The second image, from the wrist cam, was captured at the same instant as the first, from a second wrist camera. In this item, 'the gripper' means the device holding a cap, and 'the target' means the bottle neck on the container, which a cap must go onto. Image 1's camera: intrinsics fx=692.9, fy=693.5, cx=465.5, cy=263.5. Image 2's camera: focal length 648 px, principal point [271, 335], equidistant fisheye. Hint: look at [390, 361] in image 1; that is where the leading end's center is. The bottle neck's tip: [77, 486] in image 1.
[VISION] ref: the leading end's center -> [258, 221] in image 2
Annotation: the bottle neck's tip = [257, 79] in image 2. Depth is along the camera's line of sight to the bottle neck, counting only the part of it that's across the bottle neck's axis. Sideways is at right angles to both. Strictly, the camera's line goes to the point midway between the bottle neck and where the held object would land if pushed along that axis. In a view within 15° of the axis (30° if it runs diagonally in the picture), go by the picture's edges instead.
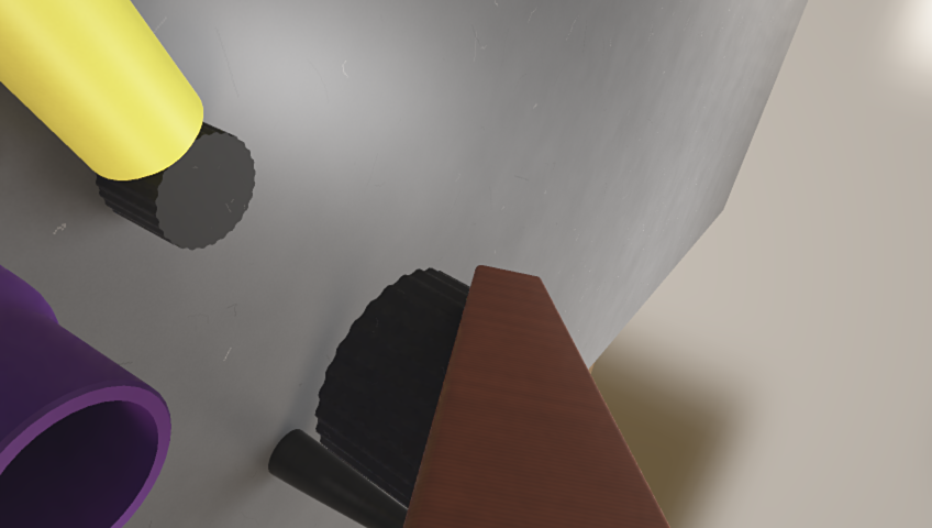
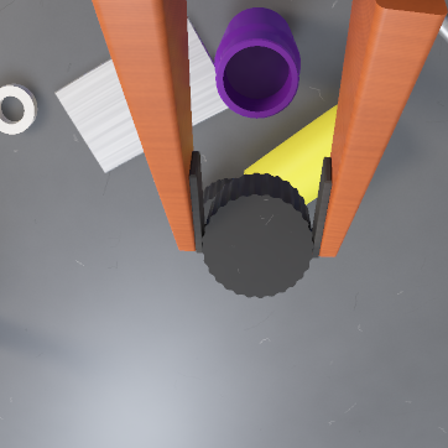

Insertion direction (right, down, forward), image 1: [-0.84, -0.39, 0.38]
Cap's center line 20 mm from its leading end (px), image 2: [257, 247]
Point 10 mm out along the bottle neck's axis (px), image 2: [257, 86]
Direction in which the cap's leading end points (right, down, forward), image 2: [0.00, -0.50, 0.87]
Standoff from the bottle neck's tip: 11 mm
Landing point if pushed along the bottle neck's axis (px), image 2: [258, 206]
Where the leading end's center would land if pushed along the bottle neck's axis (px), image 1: [331, 328]
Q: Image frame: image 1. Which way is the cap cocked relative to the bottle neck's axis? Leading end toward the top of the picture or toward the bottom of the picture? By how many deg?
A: Up, 3°
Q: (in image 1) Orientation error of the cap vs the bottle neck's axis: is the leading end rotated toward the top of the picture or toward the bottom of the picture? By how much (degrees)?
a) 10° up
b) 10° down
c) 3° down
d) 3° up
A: d
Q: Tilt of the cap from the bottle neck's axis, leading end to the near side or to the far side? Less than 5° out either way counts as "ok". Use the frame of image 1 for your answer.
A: ok
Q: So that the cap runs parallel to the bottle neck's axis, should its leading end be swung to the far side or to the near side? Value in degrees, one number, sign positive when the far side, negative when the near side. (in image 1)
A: -2
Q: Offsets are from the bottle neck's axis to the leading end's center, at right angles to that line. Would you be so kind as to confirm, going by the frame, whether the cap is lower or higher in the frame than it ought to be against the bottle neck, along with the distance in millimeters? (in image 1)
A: Higher, 30 mm
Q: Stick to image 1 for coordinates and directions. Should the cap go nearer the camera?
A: Yes
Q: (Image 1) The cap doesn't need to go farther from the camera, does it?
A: No, it doesn't.
